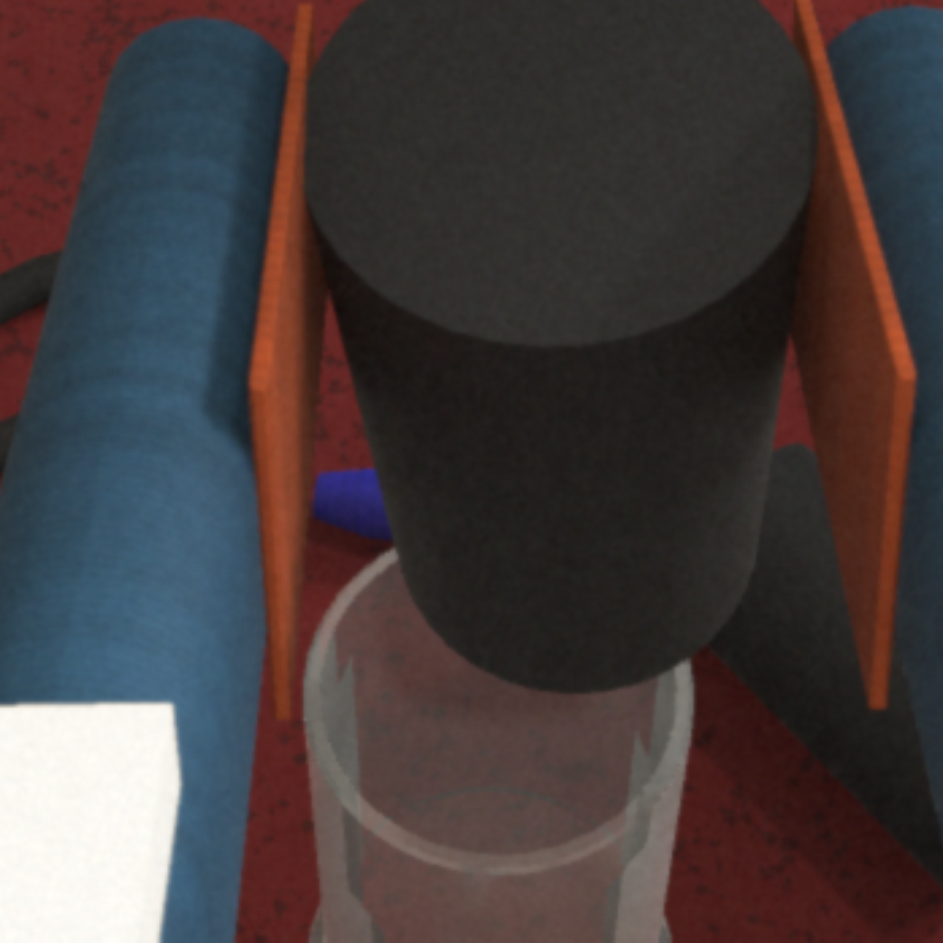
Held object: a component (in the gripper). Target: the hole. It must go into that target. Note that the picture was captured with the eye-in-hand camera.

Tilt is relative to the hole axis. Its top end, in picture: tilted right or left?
left
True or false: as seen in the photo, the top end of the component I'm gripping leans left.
True
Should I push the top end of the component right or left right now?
Right
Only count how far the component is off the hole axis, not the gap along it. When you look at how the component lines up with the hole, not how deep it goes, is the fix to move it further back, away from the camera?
Yes
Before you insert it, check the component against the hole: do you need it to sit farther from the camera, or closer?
Farther
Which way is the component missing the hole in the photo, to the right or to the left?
It's missing it to the right.
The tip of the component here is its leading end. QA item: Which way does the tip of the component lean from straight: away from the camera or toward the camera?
The tip leans 4° away from the camera.
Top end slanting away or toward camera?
toward
